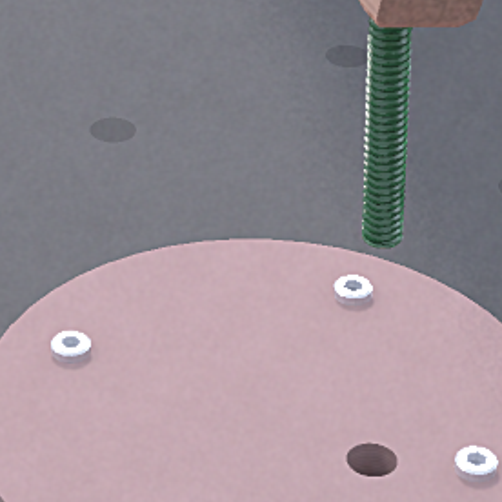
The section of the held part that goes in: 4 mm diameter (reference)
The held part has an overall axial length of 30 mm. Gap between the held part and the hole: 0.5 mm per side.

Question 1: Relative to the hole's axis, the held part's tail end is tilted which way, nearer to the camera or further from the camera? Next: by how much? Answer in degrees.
3.4° nearer

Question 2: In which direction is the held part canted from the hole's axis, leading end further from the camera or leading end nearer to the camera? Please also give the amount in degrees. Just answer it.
3.4° further

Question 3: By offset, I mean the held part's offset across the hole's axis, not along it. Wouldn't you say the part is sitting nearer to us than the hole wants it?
No

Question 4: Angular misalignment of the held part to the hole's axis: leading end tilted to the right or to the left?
Right
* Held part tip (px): (382, 237)
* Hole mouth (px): (371, 459)
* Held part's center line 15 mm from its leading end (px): (387, 108)
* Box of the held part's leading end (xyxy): [361, 224, 402, 249]
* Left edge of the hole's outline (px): (346, 457)
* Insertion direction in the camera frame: [-0.01, 0.84, 0.55]
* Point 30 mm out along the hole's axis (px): (394, 210)
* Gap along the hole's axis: 24 mm
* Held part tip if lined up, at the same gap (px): (389, 264)
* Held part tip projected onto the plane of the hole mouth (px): (365, 430)
